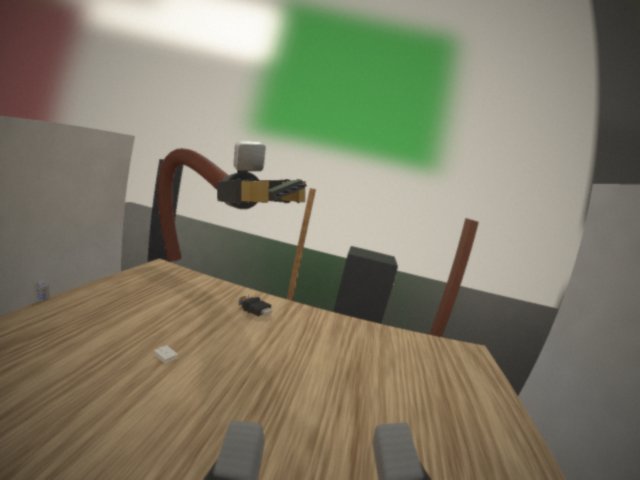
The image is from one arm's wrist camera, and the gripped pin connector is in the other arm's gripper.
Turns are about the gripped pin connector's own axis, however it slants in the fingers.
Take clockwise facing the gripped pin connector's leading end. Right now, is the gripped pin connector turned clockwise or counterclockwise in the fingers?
Counterclockwise
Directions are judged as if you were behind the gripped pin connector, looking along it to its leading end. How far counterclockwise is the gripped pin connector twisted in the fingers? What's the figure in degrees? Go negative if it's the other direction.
-21
